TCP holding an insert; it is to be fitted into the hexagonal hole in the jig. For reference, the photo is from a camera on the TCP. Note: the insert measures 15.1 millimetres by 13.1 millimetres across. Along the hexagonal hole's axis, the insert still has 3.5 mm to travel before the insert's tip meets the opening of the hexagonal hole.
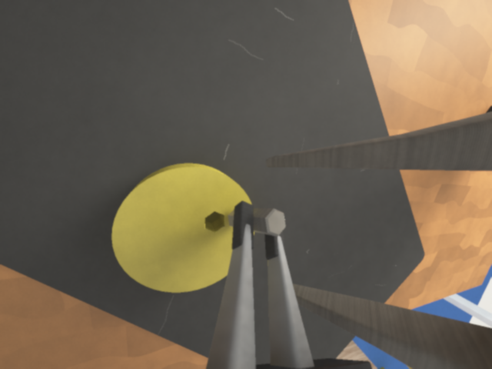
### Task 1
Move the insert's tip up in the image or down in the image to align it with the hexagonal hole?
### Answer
down
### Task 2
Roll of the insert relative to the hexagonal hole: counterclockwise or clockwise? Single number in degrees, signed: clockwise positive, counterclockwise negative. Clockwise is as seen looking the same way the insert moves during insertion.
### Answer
-2
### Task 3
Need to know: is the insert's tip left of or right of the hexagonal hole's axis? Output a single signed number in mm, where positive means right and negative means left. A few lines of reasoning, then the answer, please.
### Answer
Tip at [236, 218], hexagonal hole at [215, 222]
Gap along the axis ≈ 3.5 mm
Pushed straight in, it lands at [234, 216]
Its miss has a component of 19.9 px right
Scale that way ≈ 1.35 px/mm
Offset = 19.9 / 1.35 = 14.7 mm
Answer: 14.7
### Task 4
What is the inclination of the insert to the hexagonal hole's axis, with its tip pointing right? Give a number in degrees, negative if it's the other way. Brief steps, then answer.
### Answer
Tip at [236, 218]
30 mm back along its center line: [260, 221]
If it were straight, that would be at [251, 238]
The difference has a component of 10.9 px right
At about 1.6 px/mm, that's 10.9 / 1.6 = 6.8 mm
Its rear end leans asin(6.8 / 30) = 13° that way, so its tip points left
Answer: -13
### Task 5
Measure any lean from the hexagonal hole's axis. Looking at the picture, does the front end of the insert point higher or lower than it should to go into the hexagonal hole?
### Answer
lower
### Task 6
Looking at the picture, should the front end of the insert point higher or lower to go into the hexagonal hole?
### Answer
higher
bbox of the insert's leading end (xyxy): [228, 210, 243, 227]
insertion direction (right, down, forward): [-0.37, -0.25, 0.90]
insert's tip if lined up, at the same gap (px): [216, 224]
